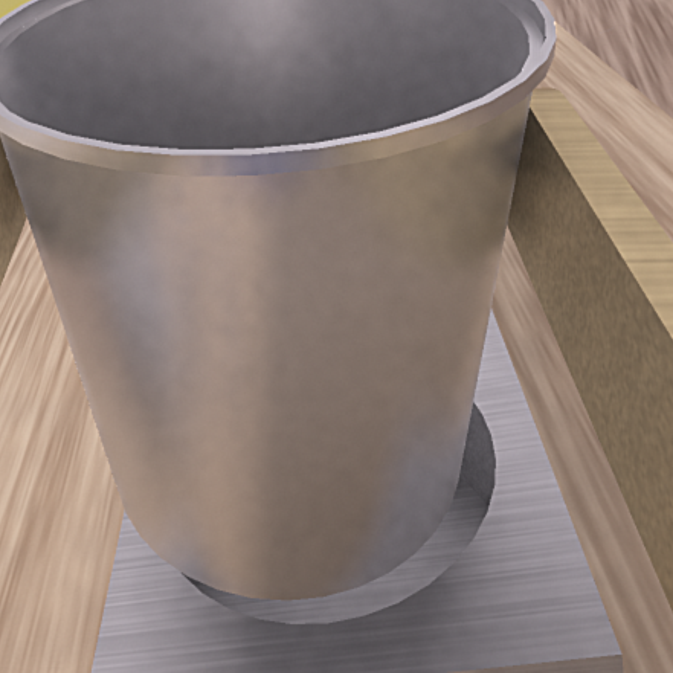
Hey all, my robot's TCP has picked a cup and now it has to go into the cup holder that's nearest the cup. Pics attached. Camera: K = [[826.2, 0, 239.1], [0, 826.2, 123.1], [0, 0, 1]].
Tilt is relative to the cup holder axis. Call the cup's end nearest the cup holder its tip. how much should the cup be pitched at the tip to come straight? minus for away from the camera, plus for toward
+4°

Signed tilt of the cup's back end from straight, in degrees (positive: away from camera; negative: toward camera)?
-4°

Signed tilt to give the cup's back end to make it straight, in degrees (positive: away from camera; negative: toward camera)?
+4°

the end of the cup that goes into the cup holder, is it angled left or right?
left

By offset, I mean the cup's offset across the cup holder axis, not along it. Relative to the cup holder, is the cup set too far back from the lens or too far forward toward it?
Too far forward toward the lens, 7 mm.

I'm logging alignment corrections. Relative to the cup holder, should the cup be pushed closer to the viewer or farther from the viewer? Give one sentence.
It should be pushed farther from the viewer.

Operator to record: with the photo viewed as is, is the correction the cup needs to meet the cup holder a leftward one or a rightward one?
Rightward
